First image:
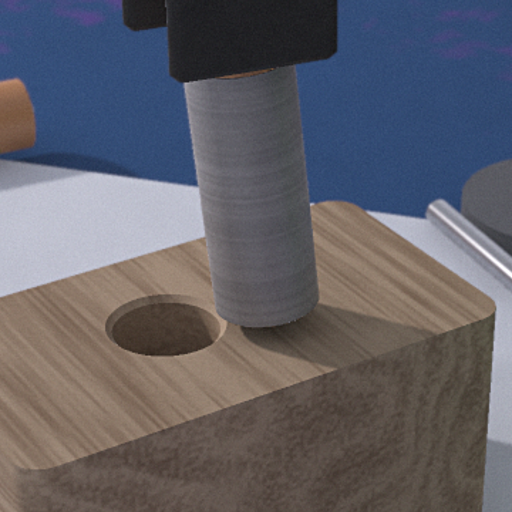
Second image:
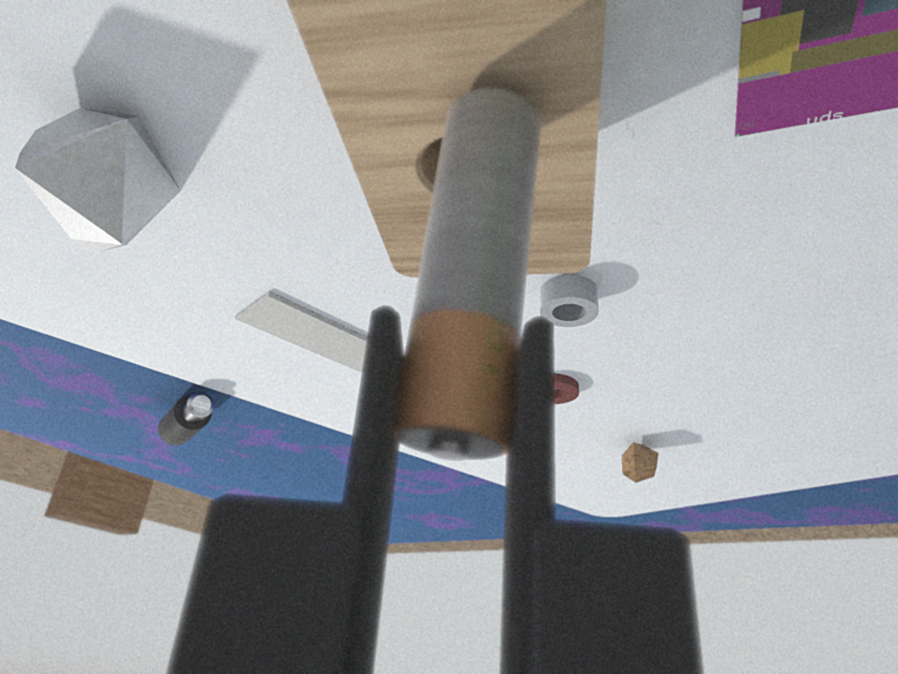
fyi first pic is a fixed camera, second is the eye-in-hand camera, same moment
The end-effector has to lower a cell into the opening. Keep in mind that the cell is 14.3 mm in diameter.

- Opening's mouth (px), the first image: (166, 324)
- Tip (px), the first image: (267, 303)
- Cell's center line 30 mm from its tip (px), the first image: (242, 97)
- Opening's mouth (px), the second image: (463, 170)
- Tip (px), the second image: (493, 122)
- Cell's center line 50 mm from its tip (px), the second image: (449, 445)
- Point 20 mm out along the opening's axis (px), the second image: (455, 266)
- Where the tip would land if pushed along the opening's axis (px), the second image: (494, 110)
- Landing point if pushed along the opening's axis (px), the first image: (267, 319)
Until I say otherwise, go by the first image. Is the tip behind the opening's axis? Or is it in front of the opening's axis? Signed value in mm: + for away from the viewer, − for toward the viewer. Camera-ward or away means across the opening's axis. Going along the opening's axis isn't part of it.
0.5
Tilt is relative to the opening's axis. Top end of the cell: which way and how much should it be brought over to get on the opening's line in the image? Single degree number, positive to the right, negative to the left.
5°
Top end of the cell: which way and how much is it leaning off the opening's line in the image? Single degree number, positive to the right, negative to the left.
-5°
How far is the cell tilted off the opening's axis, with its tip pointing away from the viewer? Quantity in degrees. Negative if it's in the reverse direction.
-2
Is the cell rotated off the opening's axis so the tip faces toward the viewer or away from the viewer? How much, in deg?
Toward, 2°
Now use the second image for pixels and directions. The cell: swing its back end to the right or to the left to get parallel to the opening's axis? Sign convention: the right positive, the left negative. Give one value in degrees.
4
